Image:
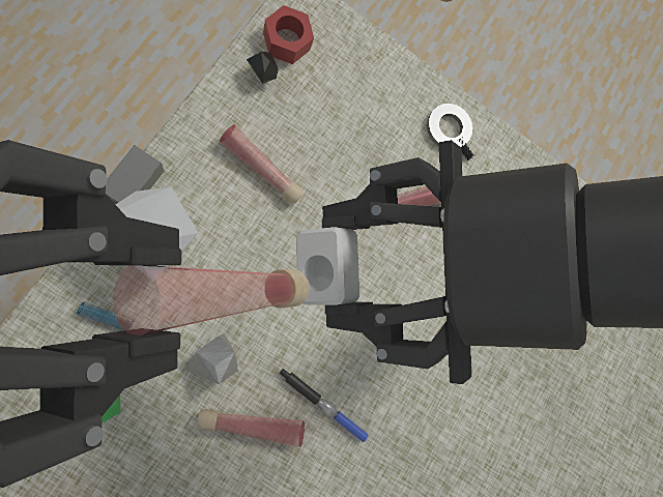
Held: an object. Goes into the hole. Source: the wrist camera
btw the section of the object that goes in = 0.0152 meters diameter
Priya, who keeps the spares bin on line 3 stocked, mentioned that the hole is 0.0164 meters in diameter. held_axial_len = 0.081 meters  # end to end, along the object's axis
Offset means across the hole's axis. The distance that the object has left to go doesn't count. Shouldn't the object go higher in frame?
Yes
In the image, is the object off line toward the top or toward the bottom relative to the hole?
Toward the bottom
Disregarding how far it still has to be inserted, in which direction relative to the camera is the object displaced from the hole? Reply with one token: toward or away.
toward
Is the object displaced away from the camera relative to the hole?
No
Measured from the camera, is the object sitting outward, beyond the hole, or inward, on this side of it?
Inward
